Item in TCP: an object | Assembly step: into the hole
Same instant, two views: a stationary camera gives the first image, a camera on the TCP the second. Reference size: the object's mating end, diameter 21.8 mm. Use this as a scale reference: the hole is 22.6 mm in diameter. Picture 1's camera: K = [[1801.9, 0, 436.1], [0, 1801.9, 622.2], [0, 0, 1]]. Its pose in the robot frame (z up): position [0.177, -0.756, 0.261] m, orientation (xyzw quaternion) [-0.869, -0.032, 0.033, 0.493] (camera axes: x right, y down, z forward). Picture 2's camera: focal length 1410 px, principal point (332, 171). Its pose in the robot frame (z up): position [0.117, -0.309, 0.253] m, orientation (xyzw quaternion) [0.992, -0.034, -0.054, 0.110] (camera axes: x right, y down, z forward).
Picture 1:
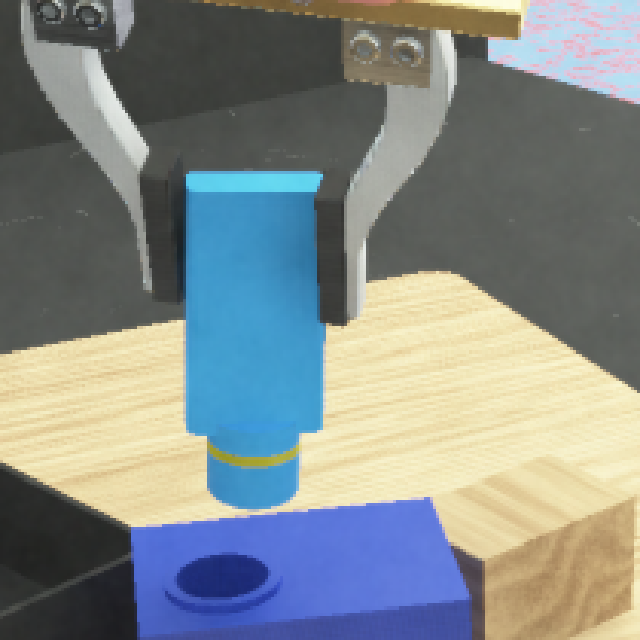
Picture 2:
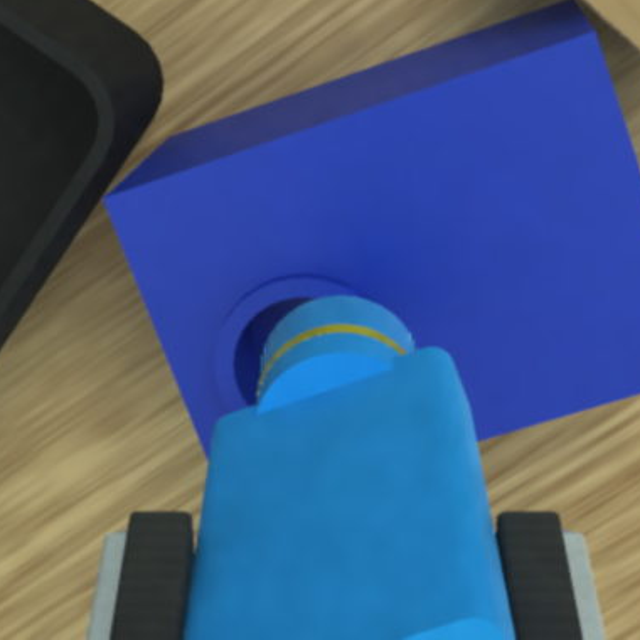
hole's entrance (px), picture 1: (222, 575)
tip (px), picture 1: (252, 487)
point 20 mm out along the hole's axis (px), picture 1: (215, 501)
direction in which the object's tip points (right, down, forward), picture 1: [-0.07, 0.82, 0.56]
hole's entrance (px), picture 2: (306, 367)
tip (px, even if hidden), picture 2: (340, 367)
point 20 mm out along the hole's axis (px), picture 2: (289, 418)
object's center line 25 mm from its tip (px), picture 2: (342, 450)
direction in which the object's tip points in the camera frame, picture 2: [0.00, -0.27, 0.96]
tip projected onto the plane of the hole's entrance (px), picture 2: (352, 319)
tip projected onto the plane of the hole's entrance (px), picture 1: (259, 561)
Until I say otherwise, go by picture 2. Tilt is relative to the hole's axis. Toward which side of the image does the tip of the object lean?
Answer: Left
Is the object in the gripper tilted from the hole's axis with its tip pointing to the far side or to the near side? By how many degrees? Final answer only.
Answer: 0.9° to the near side
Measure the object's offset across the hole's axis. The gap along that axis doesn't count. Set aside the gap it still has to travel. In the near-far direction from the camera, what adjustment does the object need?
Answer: Move it farther from the camera.
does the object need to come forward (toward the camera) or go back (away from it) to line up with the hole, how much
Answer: back, 10 mm
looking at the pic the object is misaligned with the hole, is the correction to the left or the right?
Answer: to the left
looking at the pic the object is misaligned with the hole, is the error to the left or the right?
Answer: to the right
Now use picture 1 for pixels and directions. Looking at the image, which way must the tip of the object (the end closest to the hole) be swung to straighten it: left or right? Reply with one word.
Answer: right
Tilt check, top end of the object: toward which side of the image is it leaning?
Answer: Right
